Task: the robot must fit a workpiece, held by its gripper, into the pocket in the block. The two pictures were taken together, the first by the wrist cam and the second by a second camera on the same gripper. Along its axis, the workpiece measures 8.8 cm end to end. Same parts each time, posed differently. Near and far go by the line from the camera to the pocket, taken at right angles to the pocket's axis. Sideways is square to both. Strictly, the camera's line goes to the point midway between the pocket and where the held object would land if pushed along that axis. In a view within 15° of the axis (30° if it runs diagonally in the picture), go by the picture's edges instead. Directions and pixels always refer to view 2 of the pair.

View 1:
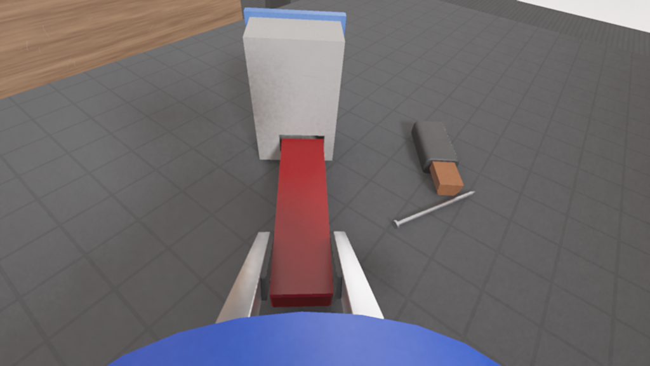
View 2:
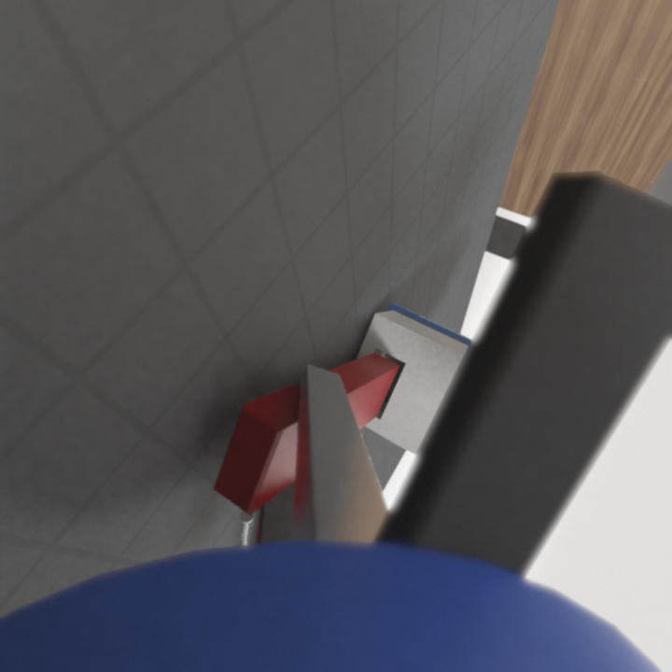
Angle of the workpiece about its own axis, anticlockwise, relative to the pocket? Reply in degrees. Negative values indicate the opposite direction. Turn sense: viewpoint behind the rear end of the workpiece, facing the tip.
0
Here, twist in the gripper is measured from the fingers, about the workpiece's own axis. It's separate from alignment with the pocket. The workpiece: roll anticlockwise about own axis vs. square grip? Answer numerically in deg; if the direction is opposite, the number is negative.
0
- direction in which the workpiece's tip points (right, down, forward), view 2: [0.40, -0.10, 0.91]
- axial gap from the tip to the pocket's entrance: 0.2 mm

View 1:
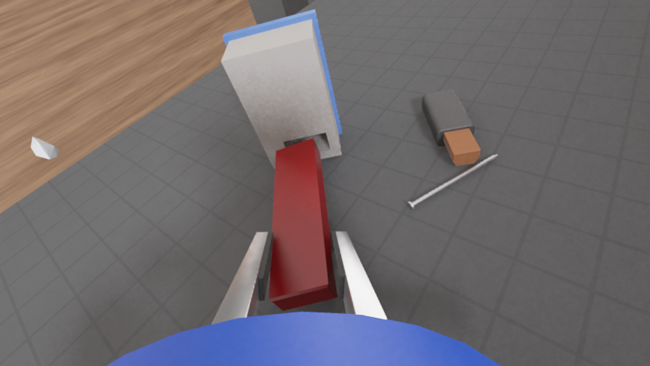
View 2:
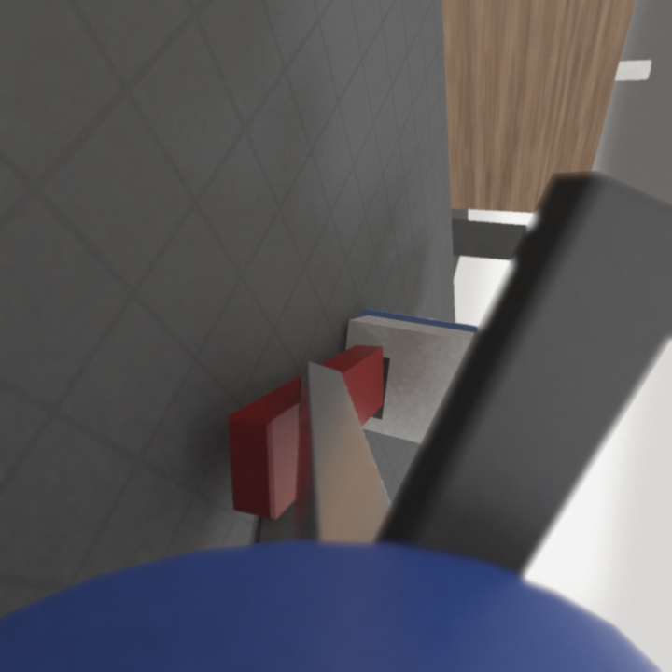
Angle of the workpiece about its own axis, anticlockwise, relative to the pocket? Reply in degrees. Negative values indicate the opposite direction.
7
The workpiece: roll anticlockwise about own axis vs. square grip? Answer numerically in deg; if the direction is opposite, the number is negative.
23
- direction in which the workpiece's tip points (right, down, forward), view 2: [0.36, -0.16, 0.92]
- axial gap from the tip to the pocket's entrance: 2.6 mm

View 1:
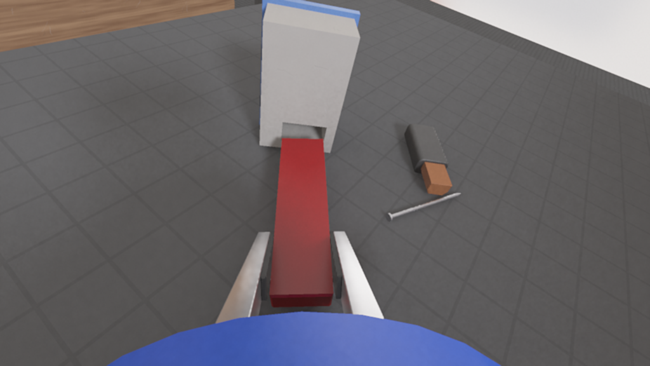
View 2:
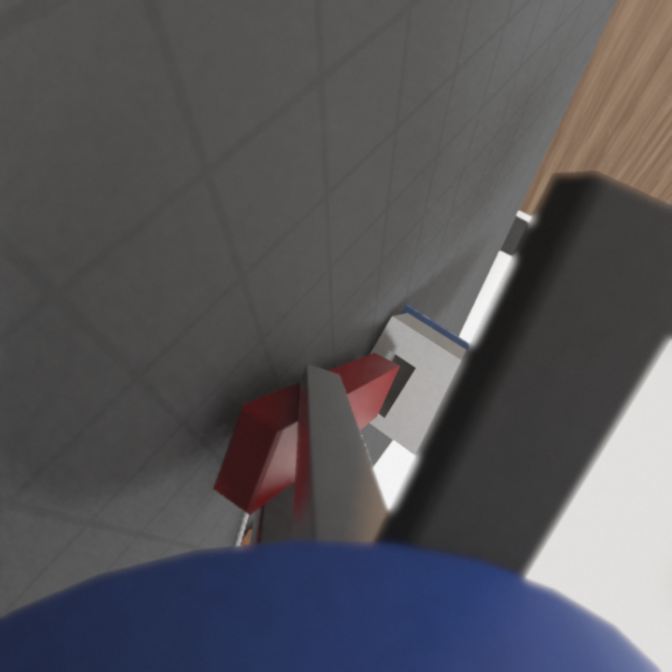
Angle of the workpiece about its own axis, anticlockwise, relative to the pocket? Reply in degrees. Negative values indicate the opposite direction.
7
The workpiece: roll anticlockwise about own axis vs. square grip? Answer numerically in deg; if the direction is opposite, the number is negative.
0
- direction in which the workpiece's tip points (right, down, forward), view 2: [0.41, -0.10, 0.91]
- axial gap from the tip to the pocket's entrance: 7.6 mm

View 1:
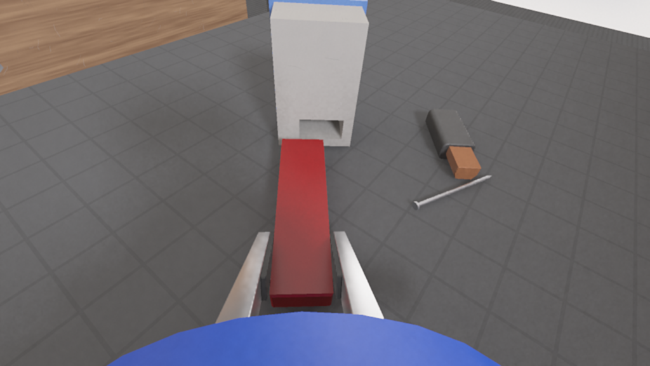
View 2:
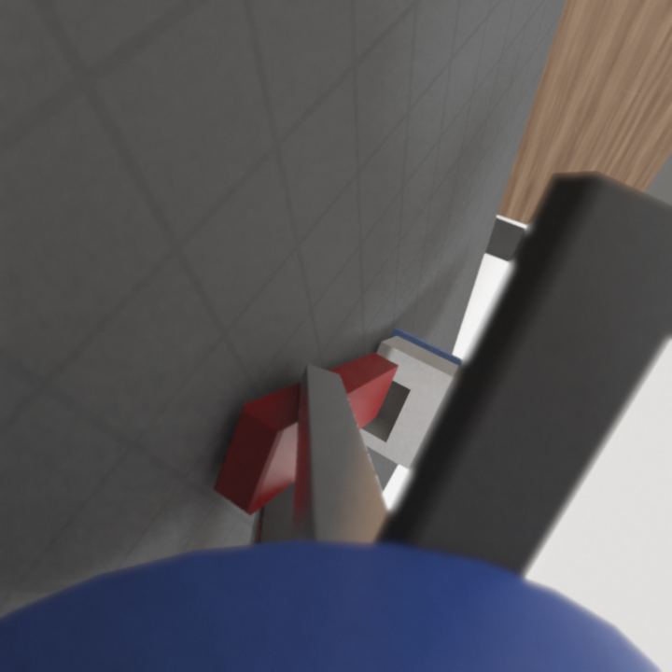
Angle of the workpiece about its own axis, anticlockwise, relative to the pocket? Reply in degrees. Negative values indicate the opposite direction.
0
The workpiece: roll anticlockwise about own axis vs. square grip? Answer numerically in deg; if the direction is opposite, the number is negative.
0
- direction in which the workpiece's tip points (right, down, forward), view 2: [0.40, -0.10, 0.91]
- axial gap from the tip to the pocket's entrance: 8.1 mm
